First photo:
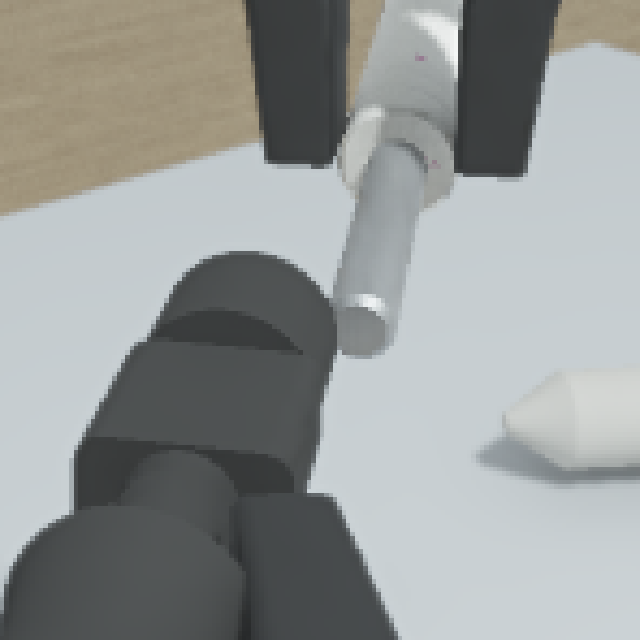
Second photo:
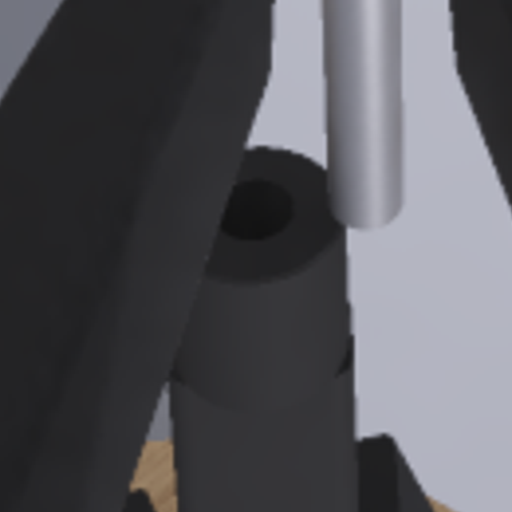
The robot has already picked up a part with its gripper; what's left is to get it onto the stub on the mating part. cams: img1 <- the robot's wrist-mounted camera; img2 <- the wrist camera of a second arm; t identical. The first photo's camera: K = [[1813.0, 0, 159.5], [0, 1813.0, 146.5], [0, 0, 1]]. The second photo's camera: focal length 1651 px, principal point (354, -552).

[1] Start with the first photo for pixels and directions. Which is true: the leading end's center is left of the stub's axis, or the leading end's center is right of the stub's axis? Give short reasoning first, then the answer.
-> Leading end at (250, 331), stub at (359, 330)
Gap along the axis ≈ 0.7 mm
Pushed straight on, it lands at (251, 328)
Its miss has a component of 104.4 px left
Scale that way ≈ 11.7 px/mm
Offset = 104.4 / 11.7 = 8.9 mm
Answer: Left
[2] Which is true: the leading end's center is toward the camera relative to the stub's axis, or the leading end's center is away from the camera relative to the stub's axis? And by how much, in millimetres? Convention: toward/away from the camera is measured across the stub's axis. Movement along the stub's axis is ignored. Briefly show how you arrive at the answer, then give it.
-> The first photo: leading end at (250, 331), stub at (359, 330)
The second photo: leading end at (254, 209), stub at (366, 206)
Let g be the gap along the axis, d the offset away from the first photo's camera, and s the offset to the right in the first photo
s ≈ -8.9 mm
In the first photo it looks 2.3 mm out along the axis: 0.47 g + 0.88 d + 0.05 s = 2.3
In the second photo it looks 0.1 mm out along the axis: 0.68 g - 0.71 d - 0.18 s = 0.1
Solving: g = 0.7 mm, d = 2.8 mm
Answer: 2.8 mm away
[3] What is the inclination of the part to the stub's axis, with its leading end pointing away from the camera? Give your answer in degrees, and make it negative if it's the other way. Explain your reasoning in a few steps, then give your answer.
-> If it were straight, the part would be seen about 29° from end-on
It's seen about 25° from end-on
Its tail end leans 29 - 25 = 4° toward the camera, so its leading end points away from the camera
Answer: 4
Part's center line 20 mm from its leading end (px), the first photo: (208, 436)
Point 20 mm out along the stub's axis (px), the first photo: (330, 453)
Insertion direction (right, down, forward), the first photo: [0.21, -0.37, 0.91]
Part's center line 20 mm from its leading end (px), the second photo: (263, 394)
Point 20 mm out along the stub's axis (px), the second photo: (369, 376)
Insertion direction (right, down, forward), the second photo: [-0.02, -0.92, -0.38]
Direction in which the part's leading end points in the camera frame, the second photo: [-0.02, -0.95, -0.31]
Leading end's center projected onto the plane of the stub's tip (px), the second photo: (253, 203)
